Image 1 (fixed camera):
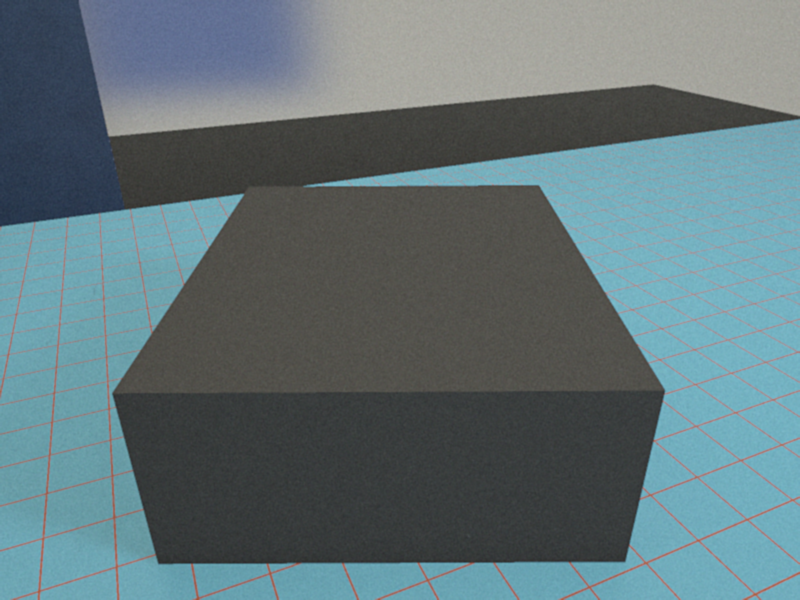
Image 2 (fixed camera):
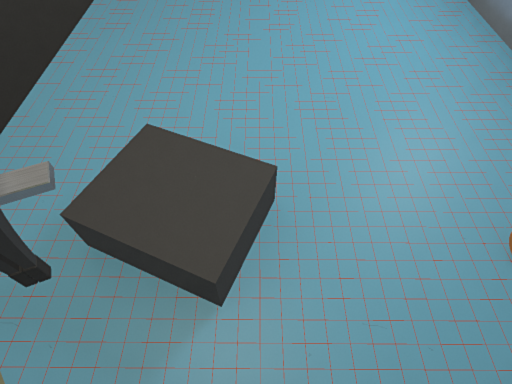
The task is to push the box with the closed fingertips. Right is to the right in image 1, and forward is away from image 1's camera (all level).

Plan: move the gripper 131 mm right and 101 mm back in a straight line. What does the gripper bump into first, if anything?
Nothing
